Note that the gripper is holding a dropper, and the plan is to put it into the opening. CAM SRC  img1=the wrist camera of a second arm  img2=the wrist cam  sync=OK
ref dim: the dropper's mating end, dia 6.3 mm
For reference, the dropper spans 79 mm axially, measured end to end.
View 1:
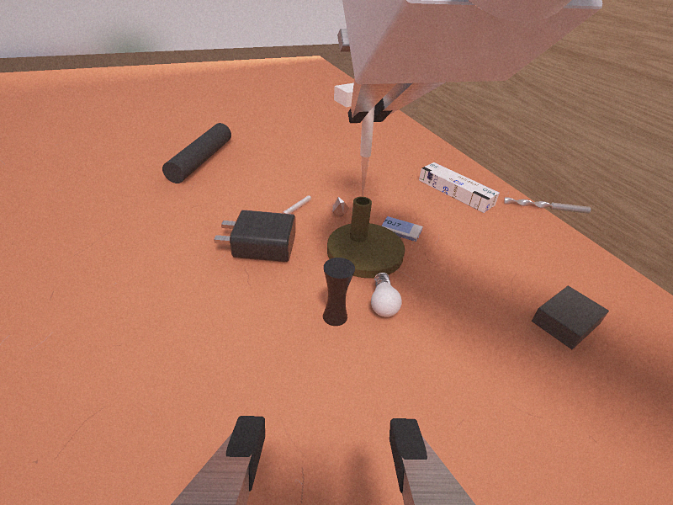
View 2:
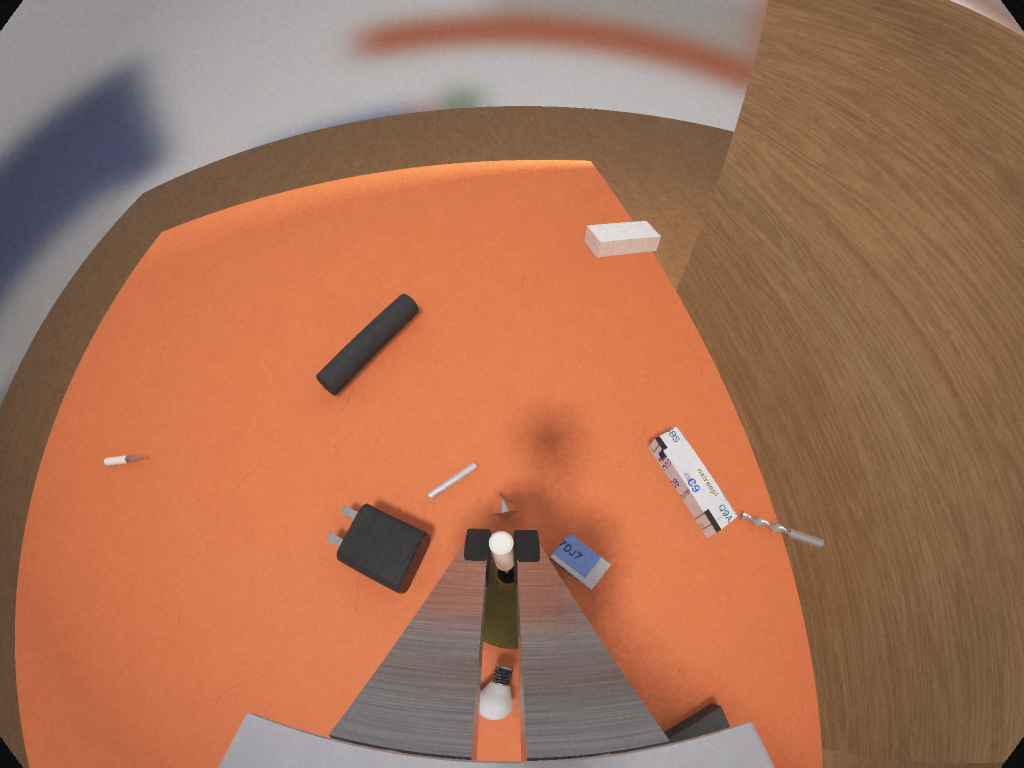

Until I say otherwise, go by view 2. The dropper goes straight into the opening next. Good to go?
Yes. It's lined up and straight, so guide it straight in.
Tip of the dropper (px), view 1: (362, 195)
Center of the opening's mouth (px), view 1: (362, 201)
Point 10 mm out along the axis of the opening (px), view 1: (363, 190)
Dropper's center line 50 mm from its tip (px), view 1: (366, 137)
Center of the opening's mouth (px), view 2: (508, 573)
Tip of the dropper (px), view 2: (506, 572)
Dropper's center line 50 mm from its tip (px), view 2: (503, 556)
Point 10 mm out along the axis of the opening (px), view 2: (508, 571)
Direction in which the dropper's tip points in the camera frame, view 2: [0.01, 0.58, 0.81]
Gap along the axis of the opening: 5.4 mm
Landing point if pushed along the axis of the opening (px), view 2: (506, 573)
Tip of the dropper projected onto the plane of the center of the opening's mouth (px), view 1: (361, 201)
